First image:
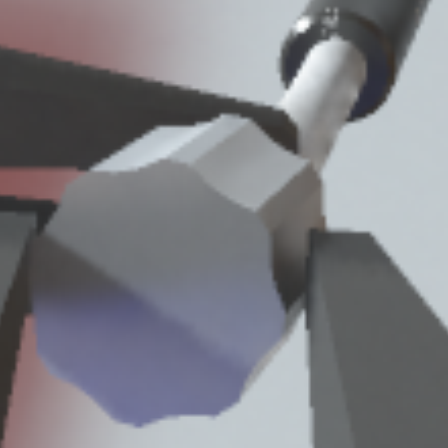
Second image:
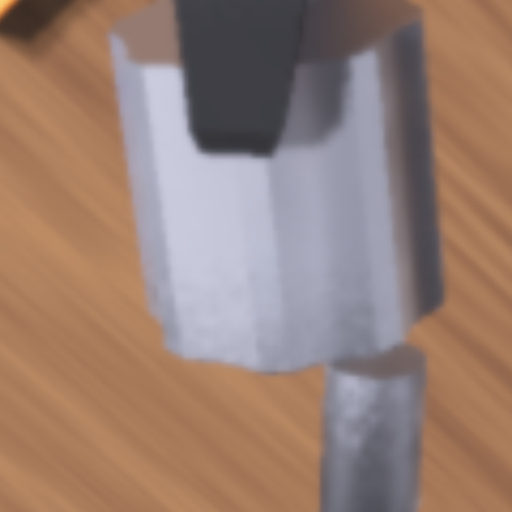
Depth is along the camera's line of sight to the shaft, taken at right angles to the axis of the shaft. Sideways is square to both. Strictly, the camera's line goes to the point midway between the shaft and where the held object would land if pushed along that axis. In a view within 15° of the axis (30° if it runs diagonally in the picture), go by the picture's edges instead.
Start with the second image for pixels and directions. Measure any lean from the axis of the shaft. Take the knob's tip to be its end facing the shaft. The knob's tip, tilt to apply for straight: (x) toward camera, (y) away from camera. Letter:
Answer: x

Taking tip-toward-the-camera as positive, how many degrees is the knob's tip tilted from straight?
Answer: -2.9 degrees

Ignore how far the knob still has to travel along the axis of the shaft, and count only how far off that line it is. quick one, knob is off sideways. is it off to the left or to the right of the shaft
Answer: to the left

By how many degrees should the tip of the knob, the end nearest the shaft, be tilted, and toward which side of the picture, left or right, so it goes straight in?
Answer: 7.4° to the left

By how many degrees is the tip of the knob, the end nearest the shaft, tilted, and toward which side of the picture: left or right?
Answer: 7.4° to the right
